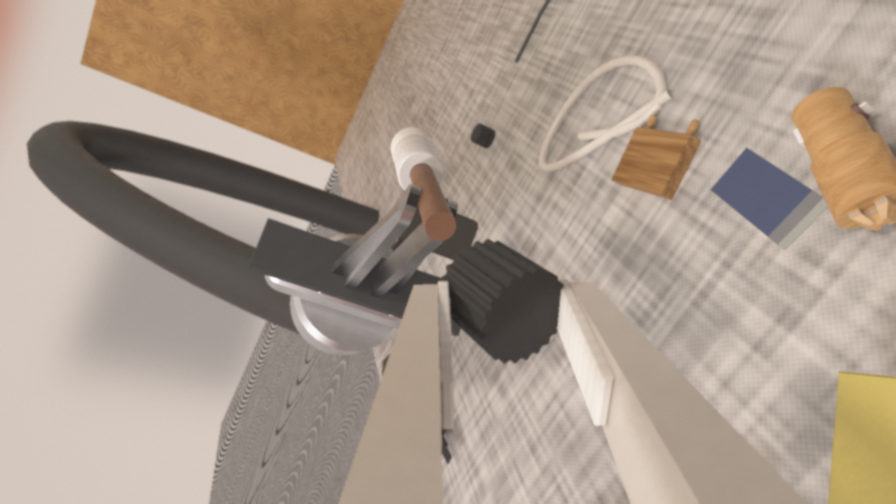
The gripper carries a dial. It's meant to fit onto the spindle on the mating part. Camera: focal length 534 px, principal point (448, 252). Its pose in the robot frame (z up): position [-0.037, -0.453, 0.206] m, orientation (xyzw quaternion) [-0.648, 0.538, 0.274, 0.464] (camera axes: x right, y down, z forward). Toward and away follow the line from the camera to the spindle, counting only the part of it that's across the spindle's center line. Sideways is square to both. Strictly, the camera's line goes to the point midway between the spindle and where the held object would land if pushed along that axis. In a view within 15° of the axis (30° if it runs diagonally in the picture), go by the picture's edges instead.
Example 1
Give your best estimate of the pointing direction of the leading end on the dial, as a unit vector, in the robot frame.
[0.32, 0.93, 0.19]
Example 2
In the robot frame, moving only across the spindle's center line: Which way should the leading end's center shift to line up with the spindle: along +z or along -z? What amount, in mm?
3.3 mm +z
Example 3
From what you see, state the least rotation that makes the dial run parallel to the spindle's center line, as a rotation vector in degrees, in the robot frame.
[-16, 8, -10]
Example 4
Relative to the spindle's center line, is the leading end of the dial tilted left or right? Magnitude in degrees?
19.5 degrees left
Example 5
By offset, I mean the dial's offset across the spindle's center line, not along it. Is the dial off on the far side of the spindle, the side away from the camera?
Yes
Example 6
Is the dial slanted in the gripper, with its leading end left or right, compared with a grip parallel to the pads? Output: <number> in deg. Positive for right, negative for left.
-27.6
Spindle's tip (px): (440, 226)
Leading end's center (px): (479, 282)
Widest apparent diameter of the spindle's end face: 31 px
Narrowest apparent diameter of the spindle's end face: 29 px
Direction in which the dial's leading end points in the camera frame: [-0.49, -0.36, 0.80]
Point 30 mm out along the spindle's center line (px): (461, 282)
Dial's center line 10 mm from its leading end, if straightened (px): (490, 308)
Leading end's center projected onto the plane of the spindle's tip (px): (455, 226)
